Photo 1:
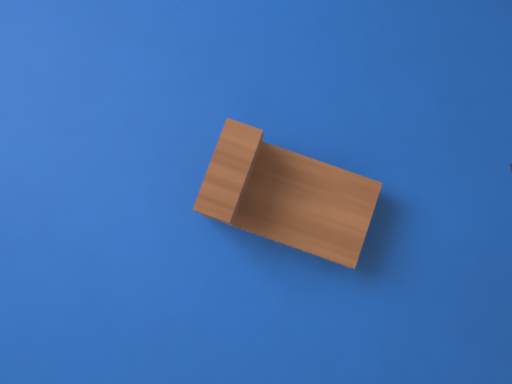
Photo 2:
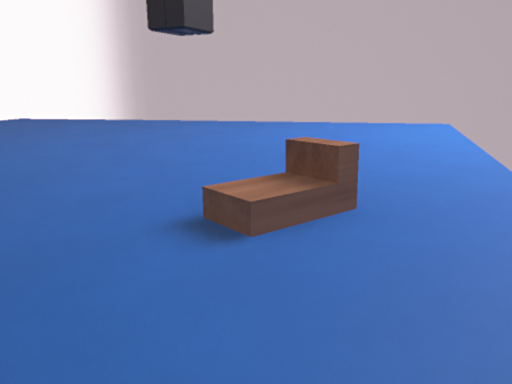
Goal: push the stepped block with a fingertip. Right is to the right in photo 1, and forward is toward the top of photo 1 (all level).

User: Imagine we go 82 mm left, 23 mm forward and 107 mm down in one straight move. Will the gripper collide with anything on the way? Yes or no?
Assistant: Yes
